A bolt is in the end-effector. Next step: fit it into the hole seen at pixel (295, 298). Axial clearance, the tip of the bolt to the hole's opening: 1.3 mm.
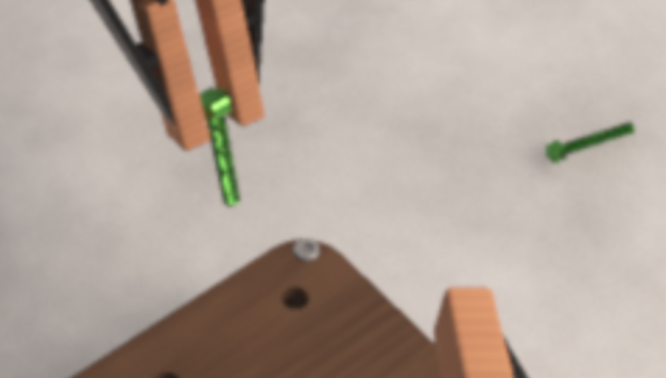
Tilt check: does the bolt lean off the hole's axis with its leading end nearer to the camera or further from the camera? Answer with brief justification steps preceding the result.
Leading end at [231, 200]
20 mm back along its center line: [217, 126]
If it were straight, that would be at [227, 135]
The difference has a component of 11.1 px further from the camera
At about 3.74 px/mm, that's 11.1 / 3.74 = 3.0 mm
Its upper end leans asin(3.0 / 20) = 9° that way, so its leading end points nearer to the camera
Answer: Nearer
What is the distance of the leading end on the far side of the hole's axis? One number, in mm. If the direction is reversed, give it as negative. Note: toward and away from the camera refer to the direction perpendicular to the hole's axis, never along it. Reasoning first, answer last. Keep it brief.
Leading end at [231, 200], hole at [295, 298]
Gap along the axis ≈ 1.3 mm
Pushed straight in, it lands at [232, 204]
Its miss has a component of 95.4 px further from the camera
Scale that way ≈ 3.98 px/mm
Offset = 95.4 / 3.98 = 24.0 mm
Answer: 24.0
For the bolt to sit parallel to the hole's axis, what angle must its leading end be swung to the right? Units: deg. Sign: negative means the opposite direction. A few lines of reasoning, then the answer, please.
Leading end at [231, 200]
20 mm back along its center line: [217, 126]
If it were straight, that would be at [227, 135]
The difference has a component of 9.8 px to the left
At about 5.11 px/mm, that's 9.8 / 5.11 = 1.9 mm
Its upper end leans asin(1.9 / 20) = 5° that way, so its leading end points to the right
Answer: -5
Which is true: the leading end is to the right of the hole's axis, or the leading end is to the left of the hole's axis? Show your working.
Leading end at [231, 200], hole at [295, 298]
Gap along the axis ≈ 1.3 mm
Pushed straight in, it lands at [232, 204]
Its miss has a component of 59.7 px to the left
Scale that way ≈ 4.93 px/mm
Offset = 59.7 / 4.93 = 12.1 mm
Answer: Left
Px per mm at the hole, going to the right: 5.1
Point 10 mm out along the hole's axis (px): [295, 268]
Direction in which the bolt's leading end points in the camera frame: [0.14, 0.74, 0.66]
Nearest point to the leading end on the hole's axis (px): [295, 294]
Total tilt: 10 deg
